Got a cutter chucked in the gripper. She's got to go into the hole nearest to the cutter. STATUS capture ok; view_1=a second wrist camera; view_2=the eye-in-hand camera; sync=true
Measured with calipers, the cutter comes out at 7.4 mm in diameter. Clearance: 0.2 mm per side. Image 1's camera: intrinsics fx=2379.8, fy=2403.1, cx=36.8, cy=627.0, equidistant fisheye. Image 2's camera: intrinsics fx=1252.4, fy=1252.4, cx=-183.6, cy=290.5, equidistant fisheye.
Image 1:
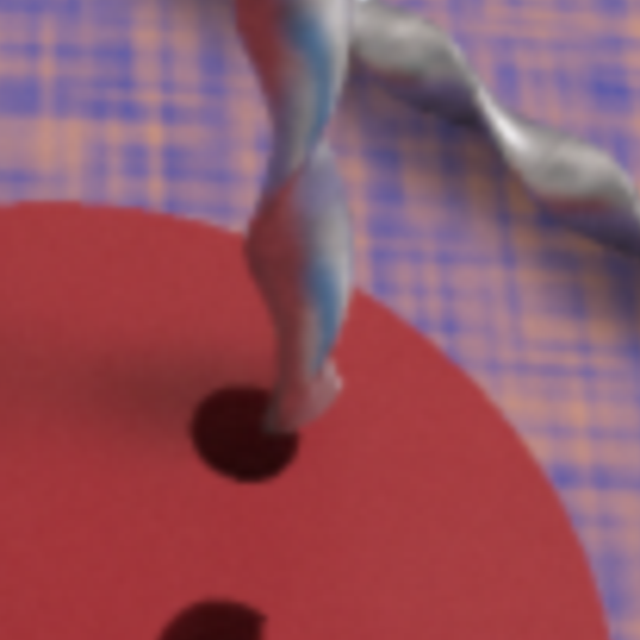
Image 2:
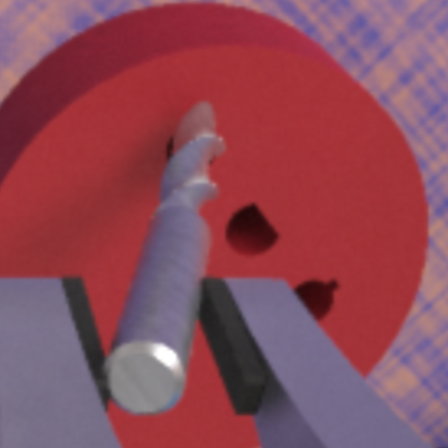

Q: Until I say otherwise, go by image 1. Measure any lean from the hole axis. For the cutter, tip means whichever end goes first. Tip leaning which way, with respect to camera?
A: Toward the camera.
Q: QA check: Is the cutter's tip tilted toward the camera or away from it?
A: The tip is tilted 15° toward the camera.
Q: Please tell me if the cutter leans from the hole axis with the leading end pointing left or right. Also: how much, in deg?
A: right, 14 degrees
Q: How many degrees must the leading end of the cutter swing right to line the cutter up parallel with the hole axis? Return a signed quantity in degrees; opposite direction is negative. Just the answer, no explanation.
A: -14
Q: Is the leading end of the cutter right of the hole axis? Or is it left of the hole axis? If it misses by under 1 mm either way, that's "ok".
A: right
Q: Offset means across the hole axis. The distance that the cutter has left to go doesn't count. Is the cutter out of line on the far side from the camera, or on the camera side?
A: On the far side from the camera, 3 mm.
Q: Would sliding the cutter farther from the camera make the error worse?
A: Yes
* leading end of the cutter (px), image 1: [301, 405]
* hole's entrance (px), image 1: [245, 433]
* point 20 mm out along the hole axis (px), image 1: [292, 271]
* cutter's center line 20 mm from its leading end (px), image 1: [296, 170]
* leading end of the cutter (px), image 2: [203, 125]
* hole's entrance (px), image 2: [191, 150]
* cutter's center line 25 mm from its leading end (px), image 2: [190, 182]
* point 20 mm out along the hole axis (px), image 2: [230, 213]
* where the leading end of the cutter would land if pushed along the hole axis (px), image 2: [202, 123]
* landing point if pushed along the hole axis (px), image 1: [299, 411]
